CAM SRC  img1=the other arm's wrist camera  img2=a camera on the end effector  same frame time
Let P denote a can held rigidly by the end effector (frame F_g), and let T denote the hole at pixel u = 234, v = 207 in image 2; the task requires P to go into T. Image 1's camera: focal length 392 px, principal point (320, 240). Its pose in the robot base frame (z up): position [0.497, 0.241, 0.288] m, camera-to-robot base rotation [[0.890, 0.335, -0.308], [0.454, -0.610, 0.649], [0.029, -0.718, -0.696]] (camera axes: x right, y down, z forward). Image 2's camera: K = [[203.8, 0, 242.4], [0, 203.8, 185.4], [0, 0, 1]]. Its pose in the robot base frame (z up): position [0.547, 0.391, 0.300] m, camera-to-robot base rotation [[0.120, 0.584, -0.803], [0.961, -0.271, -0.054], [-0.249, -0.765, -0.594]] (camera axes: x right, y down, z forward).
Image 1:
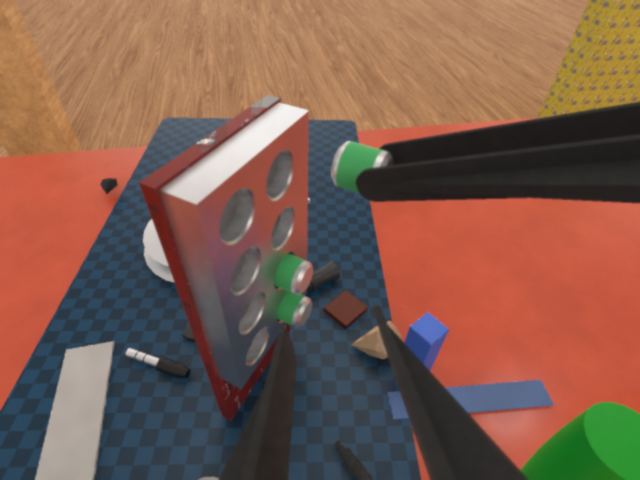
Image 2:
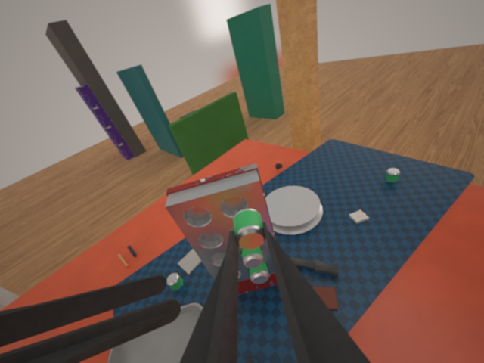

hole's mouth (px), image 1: (280, 175)
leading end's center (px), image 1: (339, 162)
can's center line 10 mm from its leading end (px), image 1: (359, 168)
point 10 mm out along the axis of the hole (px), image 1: (299, 182)
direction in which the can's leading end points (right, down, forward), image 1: [-0.89, -0.34, 0.31]
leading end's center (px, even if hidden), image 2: (246, 217)
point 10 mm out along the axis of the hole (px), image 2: (235, 215)
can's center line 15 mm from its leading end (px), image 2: (249, 232)
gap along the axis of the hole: 25 mm
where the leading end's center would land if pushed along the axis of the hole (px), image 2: (242, 196)
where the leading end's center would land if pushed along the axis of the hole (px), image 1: (291, 147)

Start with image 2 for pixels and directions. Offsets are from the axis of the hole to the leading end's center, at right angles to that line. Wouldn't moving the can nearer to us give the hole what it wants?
No

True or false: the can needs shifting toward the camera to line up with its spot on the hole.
False

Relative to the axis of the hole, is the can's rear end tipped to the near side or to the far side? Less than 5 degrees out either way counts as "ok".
ok
